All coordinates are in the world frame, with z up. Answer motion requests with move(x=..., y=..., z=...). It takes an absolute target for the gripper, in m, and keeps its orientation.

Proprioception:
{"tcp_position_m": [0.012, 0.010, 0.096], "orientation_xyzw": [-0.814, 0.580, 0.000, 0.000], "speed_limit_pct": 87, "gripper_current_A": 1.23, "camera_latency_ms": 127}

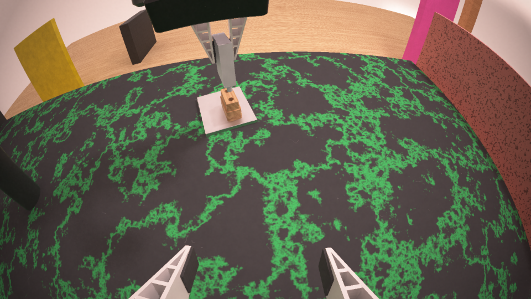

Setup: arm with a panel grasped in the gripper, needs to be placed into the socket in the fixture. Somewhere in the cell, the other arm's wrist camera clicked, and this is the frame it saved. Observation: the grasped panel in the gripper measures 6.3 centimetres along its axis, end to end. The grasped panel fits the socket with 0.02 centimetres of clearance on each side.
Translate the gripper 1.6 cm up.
move(x=0.012, y=0.010, z=0.112)
